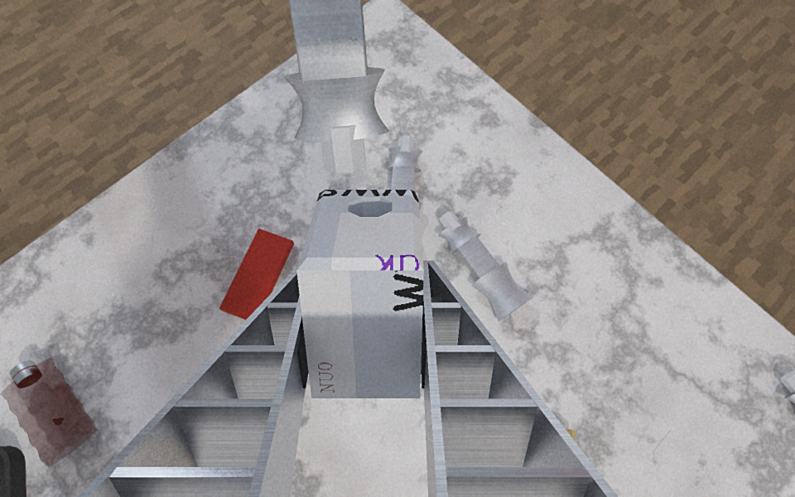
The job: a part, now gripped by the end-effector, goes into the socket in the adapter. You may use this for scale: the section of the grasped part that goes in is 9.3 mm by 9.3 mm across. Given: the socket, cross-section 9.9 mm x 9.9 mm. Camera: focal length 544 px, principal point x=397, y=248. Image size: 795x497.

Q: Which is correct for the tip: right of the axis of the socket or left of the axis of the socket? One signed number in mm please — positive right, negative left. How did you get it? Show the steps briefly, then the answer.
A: Tip at x=345, y=165, socket at x=370, y=206
Gap along the axis ≈ 7.0 mm
Pushed straight in, it lands at x=346, y=193
Its miss has a component of 22.7 px left
Scale that way ≈ 4.37 px/mm
Offset = 22.7 / 4.37 = 5.2 mm
Answer: -5.2
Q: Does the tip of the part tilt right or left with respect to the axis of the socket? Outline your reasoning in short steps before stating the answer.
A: Tip at x=345, y=165
30 mm back along its center line: x=329, y=25
If it were straight, that would be at x=338, y=24
The difference has a component of 8.6 px left
At about 5.05 px/mm, that's 8.6 / 5.05 = 1.7 mm
Its back end leans asin(1.7 / 30) = 3° that way, so its tip points right
Answer: Right
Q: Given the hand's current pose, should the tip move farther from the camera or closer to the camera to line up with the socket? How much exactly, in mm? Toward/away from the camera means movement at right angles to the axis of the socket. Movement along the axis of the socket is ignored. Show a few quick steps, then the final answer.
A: Tip at x=345, y=165, socket at x=370, y=206
Gap along the axis ≈ 7.0 mm
Pushed straight in, it lands at x=346, y=193
Its miss has a component of 14.2 px farther from the camera
Scale that way ≈ 1.91 px/mm
Offset = 14.2 / 1.91 = 7.4 mm
Answer: 7.4 mm closer
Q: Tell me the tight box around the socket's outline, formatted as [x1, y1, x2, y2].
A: [347, 196, 392, 216]
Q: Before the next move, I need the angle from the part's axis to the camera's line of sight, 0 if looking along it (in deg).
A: 66
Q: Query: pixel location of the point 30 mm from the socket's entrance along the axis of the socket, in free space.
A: x=366, y=69
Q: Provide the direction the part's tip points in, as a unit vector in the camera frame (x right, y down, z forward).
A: [0.05, 0.84, 0.54]
